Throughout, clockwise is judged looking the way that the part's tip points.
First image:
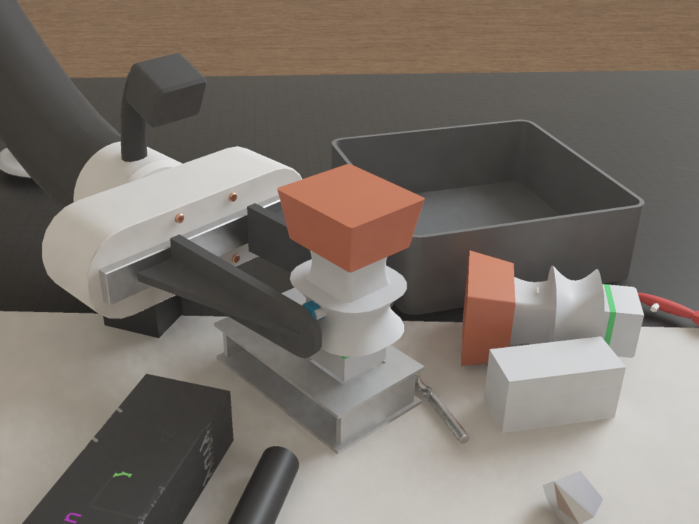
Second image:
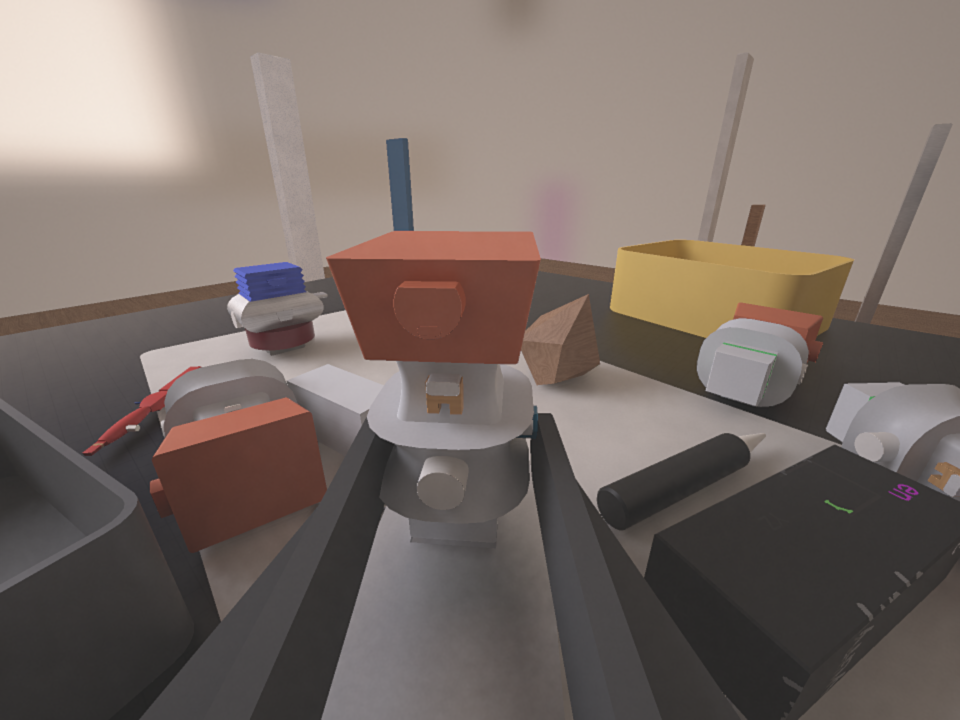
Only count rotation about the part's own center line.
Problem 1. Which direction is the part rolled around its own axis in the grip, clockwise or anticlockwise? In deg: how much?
clockwise, 5°
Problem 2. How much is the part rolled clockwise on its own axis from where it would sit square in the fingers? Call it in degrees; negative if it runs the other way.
5
